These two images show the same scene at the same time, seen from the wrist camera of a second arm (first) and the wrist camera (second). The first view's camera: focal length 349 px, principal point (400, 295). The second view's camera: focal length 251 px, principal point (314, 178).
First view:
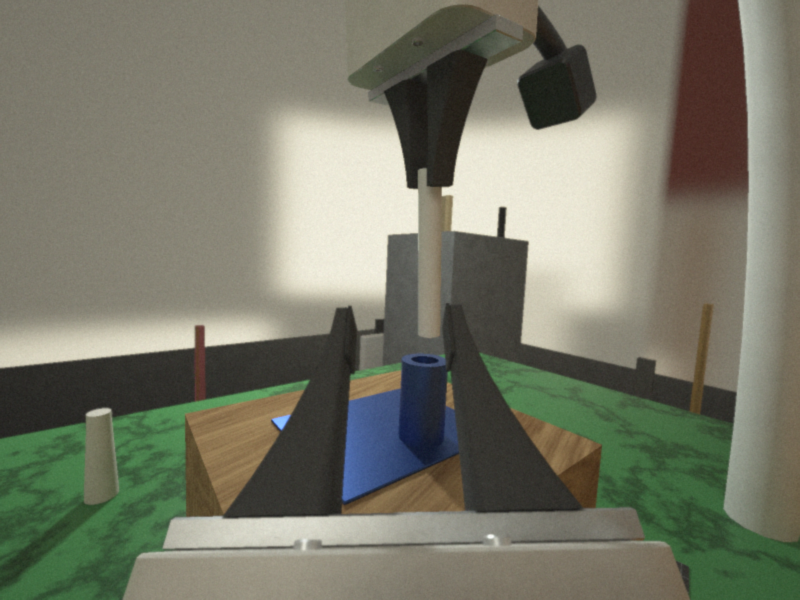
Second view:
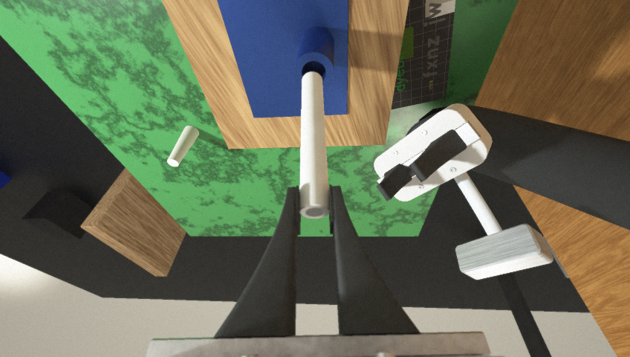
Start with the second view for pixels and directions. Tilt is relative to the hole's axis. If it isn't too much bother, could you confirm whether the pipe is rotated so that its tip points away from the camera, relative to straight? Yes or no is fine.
No

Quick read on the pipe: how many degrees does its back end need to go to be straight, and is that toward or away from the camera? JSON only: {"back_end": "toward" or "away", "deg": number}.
{"back_end": "toward", "deg": 6}

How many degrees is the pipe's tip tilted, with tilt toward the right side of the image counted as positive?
-5°

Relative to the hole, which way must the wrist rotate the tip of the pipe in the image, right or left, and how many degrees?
Right, 5 degrees
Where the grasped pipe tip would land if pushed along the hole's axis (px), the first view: (427, 359)
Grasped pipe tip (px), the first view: (429, 334)
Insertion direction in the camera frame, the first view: [-0.04, 0.99, 0.09]

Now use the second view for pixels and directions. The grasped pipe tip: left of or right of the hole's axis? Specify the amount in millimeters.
0 mm
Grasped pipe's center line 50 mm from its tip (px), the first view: (429, 251)

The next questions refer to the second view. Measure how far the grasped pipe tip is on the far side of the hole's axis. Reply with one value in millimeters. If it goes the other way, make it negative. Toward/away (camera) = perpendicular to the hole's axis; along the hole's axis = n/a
-2
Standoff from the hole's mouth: 16 mm
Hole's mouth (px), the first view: (425, 359)
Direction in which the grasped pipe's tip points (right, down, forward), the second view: [-0.02, -0.82, 0.57]
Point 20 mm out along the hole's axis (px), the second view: (312, 87)
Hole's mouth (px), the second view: (313, 73)
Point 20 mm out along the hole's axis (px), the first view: (426, 327)
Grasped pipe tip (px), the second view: (312, 81)
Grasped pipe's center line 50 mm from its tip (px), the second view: (313, 137)
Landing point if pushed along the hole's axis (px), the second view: (313, 69)

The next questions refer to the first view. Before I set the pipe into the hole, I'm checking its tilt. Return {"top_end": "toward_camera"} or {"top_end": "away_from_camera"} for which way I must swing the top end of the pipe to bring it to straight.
{"top_end": "away_from_camera"}

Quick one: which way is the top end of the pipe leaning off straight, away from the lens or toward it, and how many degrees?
Toward the lens, 7°
